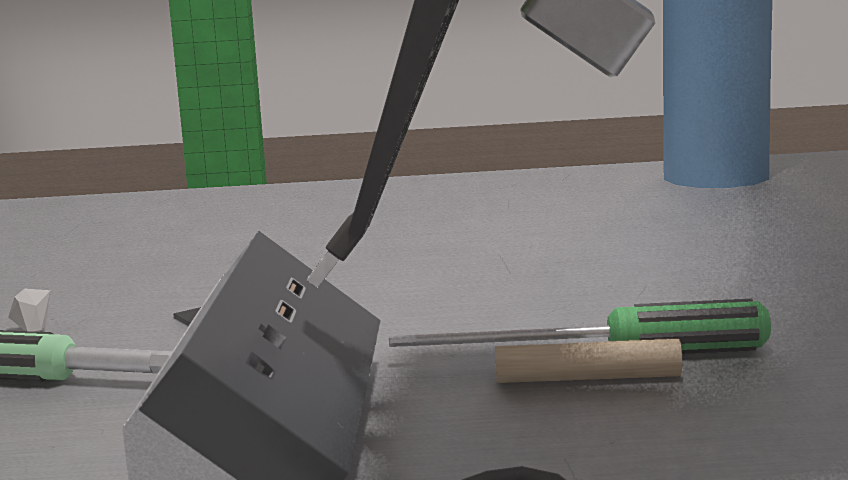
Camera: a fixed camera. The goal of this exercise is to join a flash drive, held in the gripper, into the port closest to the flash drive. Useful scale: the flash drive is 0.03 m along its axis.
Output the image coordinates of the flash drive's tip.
(312, 282)
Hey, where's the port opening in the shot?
(285, 311)
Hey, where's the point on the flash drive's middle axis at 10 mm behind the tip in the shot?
(331, 258)
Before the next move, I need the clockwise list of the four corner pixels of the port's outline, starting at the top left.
(282, 301), (294, 309), (289, 321), (277, 312)
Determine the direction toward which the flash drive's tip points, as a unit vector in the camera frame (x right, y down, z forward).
[-0.60, 0.80, 0.05]
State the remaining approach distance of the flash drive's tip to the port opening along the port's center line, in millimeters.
13 mm
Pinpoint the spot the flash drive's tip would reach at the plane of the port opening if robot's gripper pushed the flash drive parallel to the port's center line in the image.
(288, 313)
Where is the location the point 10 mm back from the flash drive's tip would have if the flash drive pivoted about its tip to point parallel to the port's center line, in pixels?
(330, 259)
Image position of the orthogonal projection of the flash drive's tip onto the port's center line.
(309, 280)
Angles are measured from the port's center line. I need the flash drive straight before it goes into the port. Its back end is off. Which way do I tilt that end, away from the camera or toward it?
Toward the camera.
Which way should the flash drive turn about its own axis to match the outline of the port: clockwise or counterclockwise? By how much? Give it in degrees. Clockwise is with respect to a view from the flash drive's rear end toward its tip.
Counterclockwise, 4°
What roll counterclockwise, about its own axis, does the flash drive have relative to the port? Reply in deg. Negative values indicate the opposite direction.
-4
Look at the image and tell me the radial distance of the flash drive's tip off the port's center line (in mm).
1 mm
